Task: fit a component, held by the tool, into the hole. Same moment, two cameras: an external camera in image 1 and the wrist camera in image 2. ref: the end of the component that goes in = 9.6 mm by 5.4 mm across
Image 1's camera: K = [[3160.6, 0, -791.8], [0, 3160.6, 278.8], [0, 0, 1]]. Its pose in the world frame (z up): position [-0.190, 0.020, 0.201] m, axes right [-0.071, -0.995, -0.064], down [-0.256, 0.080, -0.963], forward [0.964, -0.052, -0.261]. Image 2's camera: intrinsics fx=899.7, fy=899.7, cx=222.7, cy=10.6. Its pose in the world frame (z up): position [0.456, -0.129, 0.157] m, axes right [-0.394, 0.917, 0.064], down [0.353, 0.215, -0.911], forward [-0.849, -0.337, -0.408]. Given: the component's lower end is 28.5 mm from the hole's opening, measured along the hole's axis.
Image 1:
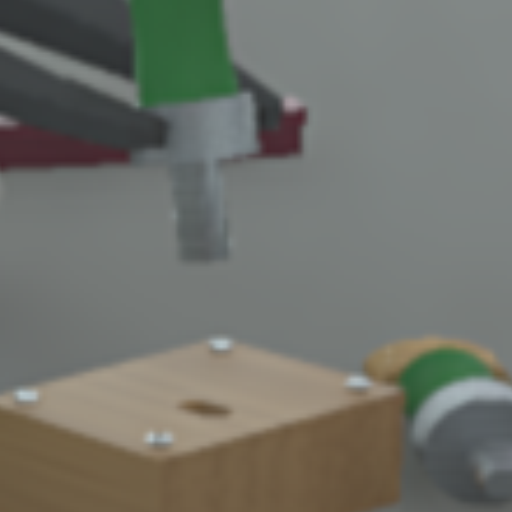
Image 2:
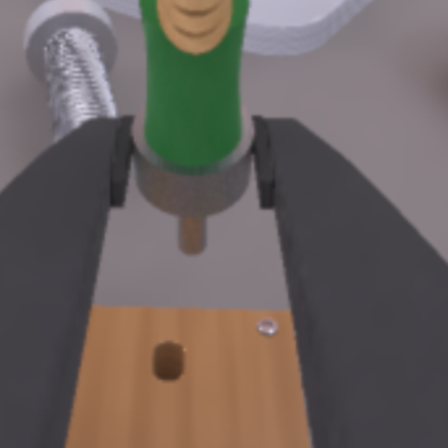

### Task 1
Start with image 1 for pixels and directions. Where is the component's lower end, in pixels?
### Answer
[205, 260]
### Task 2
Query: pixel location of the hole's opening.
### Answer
[204, 408]
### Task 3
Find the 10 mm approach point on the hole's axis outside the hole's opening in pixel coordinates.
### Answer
[205, 355]
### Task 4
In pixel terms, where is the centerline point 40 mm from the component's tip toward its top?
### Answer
[179, 32]
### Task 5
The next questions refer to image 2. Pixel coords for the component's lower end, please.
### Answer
[191, 236]
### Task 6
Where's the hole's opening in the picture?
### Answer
[168, 360]
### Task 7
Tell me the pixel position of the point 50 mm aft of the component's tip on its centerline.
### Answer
[194, 24]
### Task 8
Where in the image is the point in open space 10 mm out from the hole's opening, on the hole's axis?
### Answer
[170, 321]
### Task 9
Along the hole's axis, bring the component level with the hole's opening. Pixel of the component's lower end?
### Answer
[184, 351]
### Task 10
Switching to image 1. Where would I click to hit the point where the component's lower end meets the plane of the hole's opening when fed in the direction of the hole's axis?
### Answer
[202, 415]
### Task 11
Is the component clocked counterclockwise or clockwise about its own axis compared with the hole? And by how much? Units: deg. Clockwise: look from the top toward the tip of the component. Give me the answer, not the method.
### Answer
Counterclockwise, 1 deg
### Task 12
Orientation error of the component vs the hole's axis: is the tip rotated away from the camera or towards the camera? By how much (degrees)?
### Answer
Towards, 10 deg
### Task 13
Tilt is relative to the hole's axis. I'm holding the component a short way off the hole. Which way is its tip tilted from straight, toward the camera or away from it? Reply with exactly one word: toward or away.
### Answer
toward
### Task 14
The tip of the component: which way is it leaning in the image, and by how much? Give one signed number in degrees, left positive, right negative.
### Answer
-7°
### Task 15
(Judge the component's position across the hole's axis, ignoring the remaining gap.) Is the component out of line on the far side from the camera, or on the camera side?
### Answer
On the camera side, 4.1 mm.
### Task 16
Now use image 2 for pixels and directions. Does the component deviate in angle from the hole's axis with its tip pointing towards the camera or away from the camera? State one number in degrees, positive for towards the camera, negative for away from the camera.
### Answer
-12
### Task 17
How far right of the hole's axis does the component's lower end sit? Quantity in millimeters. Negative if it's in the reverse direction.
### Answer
3.1
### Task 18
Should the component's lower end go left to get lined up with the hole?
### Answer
Yes
